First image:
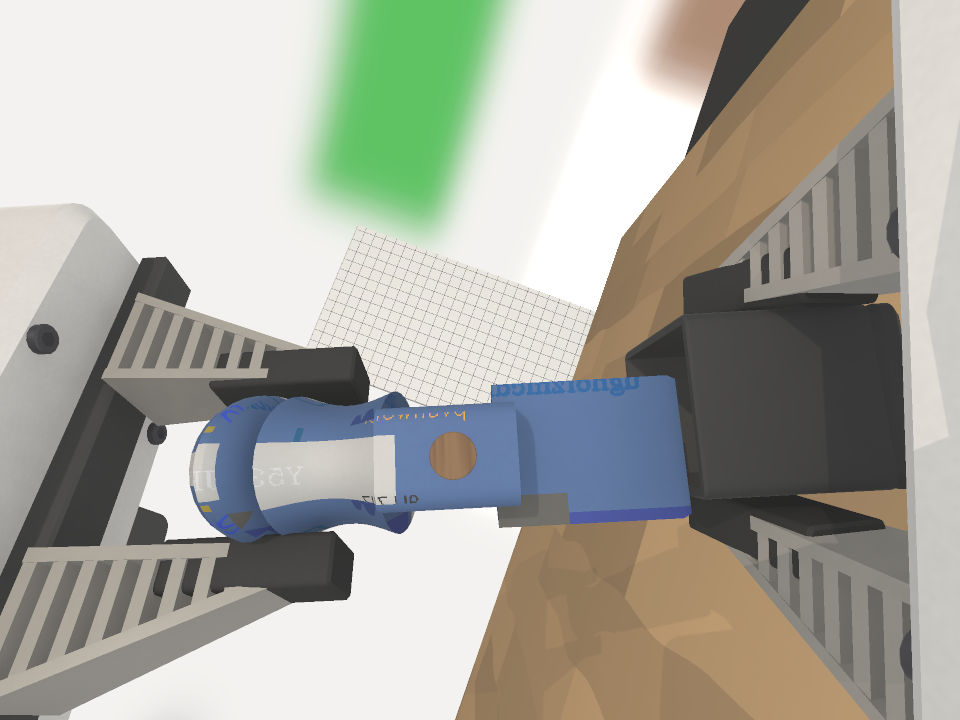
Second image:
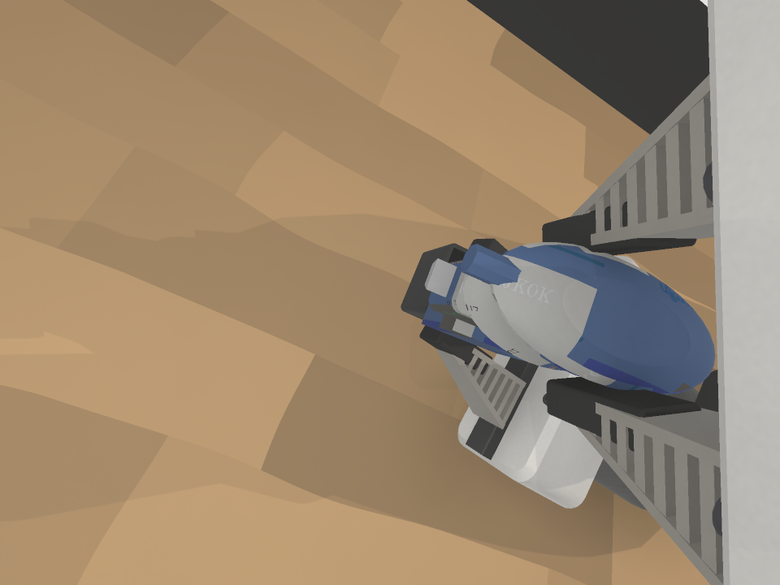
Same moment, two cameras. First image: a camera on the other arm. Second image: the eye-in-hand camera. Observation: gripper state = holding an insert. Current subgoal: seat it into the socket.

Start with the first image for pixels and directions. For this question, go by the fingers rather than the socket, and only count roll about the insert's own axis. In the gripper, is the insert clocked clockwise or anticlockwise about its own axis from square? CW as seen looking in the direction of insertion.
clockwise
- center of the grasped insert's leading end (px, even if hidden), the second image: [468, 310]
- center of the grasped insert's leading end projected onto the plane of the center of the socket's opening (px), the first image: [655, 447]
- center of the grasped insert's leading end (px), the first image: [654, 447]
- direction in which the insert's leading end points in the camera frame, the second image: [-0.24, 0.01, 0.97]
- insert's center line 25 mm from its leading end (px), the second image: [505, 313]
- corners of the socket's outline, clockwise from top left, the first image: [626, 359], [681, 324], [700, 488], [638, 475]
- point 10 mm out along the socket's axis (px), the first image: [596, 414]
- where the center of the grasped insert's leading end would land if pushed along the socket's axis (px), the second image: [468, 310]
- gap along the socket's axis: 0 mm
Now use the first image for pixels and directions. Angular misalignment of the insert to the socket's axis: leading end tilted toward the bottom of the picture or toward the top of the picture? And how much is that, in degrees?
0°
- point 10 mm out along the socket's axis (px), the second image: [494, 296]
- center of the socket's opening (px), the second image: [480, 296]
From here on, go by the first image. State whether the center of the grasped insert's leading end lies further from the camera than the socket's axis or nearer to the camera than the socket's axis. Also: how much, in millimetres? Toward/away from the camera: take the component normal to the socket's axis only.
2 mm further
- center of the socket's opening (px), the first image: [656, 411]
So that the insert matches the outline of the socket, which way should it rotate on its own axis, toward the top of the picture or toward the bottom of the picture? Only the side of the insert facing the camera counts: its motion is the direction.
down
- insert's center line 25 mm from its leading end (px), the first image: [508, 455]
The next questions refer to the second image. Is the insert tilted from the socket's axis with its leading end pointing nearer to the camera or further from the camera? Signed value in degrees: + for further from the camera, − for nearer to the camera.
0
